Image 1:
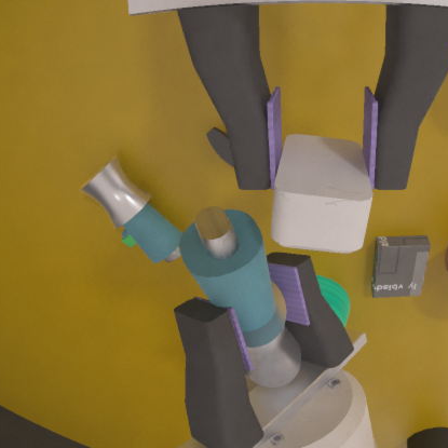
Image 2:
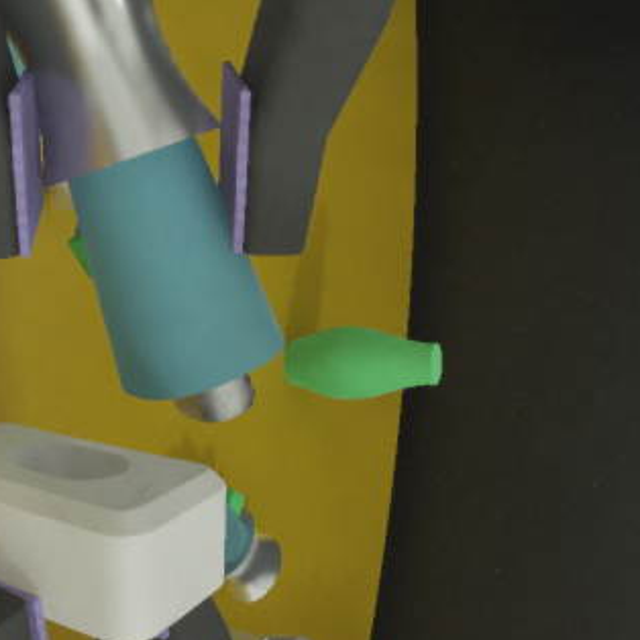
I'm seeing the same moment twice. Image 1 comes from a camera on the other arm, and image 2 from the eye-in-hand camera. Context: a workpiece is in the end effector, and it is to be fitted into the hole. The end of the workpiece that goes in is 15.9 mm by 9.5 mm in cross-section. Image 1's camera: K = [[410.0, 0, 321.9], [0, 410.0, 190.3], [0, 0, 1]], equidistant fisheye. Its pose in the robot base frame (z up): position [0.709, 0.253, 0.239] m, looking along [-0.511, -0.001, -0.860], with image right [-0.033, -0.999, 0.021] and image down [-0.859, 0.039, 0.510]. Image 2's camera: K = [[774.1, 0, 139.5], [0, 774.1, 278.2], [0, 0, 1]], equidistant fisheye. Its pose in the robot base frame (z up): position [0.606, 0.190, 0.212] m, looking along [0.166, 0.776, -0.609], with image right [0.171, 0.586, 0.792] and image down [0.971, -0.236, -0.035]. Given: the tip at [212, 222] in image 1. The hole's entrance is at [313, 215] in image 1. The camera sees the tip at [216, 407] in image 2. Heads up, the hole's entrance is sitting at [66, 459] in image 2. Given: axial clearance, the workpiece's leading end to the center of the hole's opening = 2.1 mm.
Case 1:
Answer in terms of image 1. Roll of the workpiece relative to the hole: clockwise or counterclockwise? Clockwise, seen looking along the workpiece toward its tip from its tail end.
clockwise
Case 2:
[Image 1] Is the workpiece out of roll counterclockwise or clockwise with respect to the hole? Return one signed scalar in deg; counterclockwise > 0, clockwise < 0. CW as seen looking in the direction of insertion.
-28.6
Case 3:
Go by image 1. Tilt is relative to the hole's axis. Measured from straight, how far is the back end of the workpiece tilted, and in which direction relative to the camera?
12.2°, away from the camera
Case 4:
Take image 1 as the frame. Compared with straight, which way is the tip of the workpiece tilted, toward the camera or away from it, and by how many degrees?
Toward the camera, 12.2°
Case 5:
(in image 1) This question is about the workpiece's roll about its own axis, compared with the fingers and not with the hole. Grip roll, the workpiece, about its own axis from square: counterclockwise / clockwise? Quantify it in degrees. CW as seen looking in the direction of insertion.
counterclockwise, 25.8°
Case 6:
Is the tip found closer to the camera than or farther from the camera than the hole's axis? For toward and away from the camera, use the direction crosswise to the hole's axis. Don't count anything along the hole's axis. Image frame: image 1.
closer
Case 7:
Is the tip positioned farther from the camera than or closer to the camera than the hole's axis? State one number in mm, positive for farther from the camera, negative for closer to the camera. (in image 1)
-4.1
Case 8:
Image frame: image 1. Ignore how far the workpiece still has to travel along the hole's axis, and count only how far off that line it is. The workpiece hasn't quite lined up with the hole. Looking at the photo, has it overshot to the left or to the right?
It has overshot to the left.
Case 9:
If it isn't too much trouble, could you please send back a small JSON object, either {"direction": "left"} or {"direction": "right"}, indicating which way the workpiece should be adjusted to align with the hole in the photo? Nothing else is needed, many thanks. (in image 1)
{"direction": "right"}
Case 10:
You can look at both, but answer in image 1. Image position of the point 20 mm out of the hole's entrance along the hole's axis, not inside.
[306, 270]
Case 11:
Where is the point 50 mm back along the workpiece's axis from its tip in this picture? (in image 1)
[254, 322]
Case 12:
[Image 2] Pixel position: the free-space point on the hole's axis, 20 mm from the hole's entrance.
[61, 309]
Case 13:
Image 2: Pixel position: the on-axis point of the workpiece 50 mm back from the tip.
[107, 95]
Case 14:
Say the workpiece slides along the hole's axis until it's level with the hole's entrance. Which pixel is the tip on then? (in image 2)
[216, 420]
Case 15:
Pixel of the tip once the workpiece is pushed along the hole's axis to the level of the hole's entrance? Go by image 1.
[212, 215]
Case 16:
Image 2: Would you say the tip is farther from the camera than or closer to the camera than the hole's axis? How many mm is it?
farther, 18.8 mm
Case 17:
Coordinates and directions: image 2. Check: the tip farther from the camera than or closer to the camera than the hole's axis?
farther
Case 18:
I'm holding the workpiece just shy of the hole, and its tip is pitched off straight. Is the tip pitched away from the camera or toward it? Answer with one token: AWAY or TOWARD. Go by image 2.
AWAY
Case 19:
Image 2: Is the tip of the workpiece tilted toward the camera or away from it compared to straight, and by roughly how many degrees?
Away from the camera, 3.7°
